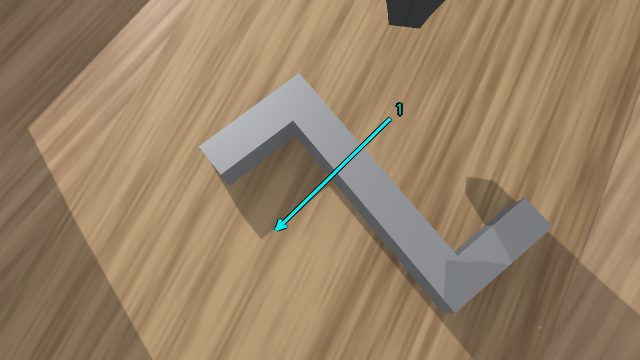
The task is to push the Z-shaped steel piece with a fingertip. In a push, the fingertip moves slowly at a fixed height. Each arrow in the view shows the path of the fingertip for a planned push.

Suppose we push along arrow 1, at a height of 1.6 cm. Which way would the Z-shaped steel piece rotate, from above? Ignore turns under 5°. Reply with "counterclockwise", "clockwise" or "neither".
counterclockwise
